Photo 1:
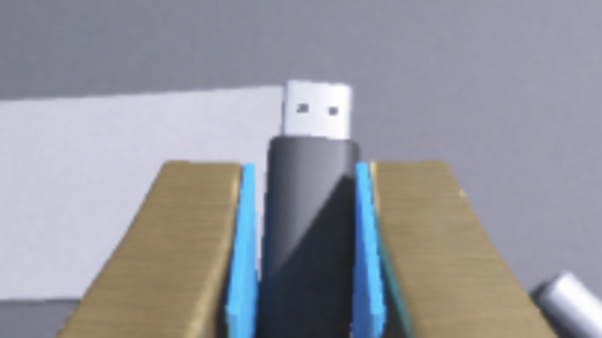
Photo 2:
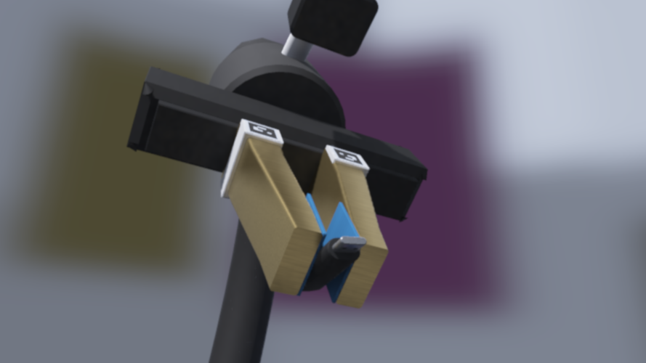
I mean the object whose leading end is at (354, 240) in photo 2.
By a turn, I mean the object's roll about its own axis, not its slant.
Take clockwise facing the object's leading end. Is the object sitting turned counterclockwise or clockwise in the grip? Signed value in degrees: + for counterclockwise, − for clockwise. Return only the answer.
+9

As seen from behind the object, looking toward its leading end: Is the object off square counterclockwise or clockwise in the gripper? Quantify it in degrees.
9° clockwise

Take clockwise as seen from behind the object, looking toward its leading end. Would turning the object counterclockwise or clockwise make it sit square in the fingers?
Counterclockwise

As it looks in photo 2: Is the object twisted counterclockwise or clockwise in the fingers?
Counterclockwise
